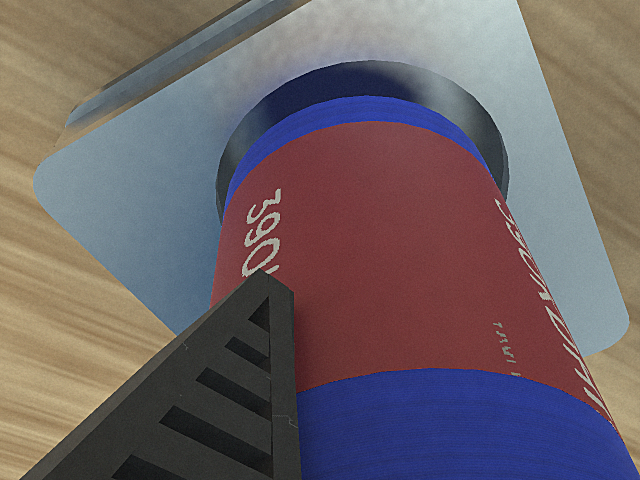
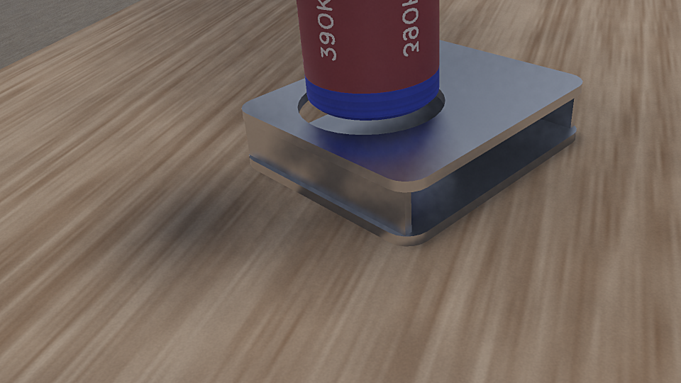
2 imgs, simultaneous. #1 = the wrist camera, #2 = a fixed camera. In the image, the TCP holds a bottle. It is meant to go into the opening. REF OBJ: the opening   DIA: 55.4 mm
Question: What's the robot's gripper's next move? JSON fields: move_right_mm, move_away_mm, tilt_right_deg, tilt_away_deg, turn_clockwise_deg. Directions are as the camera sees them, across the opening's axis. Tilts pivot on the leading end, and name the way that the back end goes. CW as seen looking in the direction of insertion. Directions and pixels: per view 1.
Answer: {"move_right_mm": 1.2, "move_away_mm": -0.4, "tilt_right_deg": 0, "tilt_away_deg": 0, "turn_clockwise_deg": 0}
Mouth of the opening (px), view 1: (362,201)
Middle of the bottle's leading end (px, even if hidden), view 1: (358,214)
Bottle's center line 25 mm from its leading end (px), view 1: (372,307)
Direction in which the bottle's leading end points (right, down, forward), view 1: [-0.04, -0.61, 0.79]
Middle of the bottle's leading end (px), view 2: (372,93)
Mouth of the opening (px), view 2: (371,101)
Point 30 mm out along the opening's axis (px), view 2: (367,23)
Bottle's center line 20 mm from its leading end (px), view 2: (370,42)
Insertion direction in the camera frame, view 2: [0.06, 0.85, 0.52]
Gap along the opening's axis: 3.3 mm
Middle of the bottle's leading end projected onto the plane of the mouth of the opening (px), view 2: (373,102)
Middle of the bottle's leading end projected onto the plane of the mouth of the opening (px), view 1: (356,203)

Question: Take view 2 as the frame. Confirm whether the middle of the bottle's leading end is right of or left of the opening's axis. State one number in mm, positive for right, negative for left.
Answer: +0.9

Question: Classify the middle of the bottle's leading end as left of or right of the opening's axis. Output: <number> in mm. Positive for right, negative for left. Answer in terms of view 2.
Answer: +0.9
